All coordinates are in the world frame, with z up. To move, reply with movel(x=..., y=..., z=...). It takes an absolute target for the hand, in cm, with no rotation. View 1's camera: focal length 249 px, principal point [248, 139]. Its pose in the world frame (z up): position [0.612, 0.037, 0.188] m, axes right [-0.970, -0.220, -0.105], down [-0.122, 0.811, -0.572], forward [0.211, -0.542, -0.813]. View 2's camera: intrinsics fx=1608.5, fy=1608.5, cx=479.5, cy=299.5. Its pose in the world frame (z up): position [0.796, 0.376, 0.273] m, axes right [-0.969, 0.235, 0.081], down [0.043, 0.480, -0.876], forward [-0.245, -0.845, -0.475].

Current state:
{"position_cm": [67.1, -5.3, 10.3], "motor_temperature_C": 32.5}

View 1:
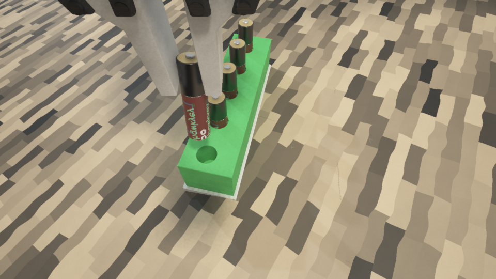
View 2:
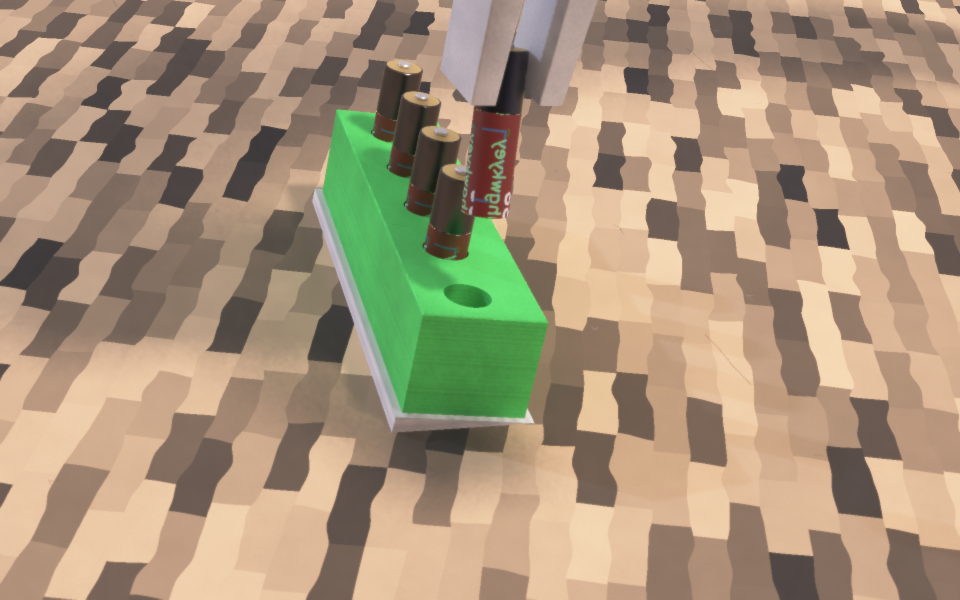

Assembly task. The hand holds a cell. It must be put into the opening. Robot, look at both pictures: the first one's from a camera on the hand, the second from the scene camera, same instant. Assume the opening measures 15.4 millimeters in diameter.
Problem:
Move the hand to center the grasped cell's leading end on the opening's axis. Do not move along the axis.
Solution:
movel(x=67.0, y=-5.4, z=10.3)
